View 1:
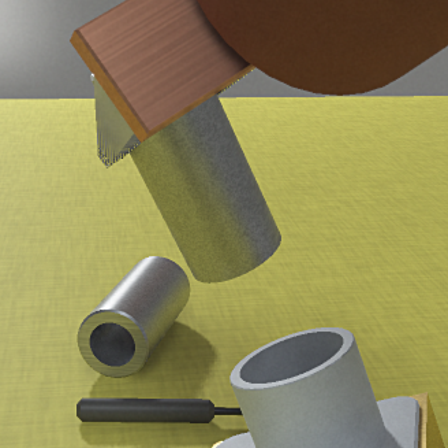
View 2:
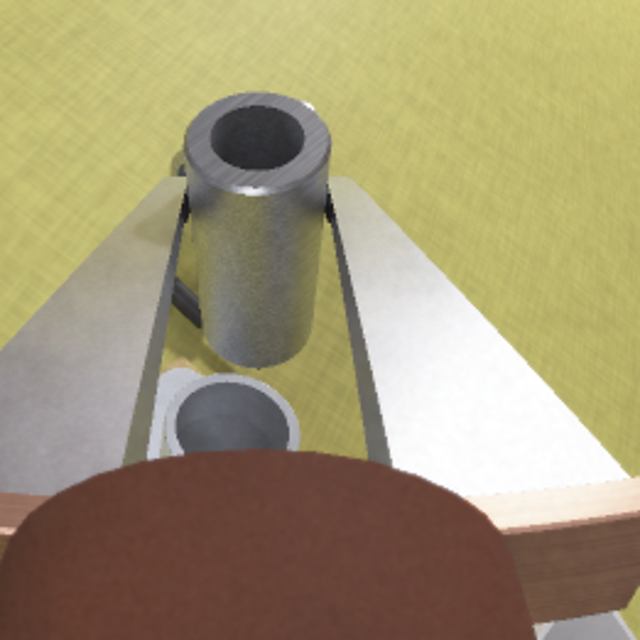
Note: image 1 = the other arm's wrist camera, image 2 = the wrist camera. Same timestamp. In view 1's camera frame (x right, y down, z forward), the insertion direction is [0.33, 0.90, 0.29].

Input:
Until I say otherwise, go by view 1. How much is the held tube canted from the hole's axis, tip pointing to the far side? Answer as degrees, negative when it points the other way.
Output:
11

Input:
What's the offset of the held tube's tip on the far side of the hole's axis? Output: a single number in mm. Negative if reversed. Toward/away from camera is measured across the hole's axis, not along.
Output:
14

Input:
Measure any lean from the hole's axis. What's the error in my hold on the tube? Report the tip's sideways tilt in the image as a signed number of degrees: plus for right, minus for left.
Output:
5°

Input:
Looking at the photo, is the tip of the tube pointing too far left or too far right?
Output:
It's pointing too far right.
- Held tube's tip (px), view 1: [236, 254]
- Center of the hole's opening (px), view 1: [291, 356]
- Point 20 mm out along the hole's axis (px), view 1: [269, 298]
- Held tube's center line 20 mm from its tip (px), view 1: [210, 200]
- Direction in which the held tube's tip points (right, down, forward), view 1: [0.38, 0.79, 0.48]
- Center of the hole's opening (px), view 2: [232, 428]
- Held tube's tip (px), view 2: [257, 319]
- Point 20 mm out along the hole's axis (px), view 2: [243, 390]
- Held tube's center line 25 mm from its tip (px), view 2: [257, 265]
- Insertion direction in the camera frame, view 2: [-0.17, 0.76, 0.63]
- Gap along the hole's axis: 33 mm
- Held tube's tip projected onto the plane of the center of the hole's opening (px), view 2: [239, 387]
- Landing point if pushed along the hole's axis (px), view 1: [271, 347]
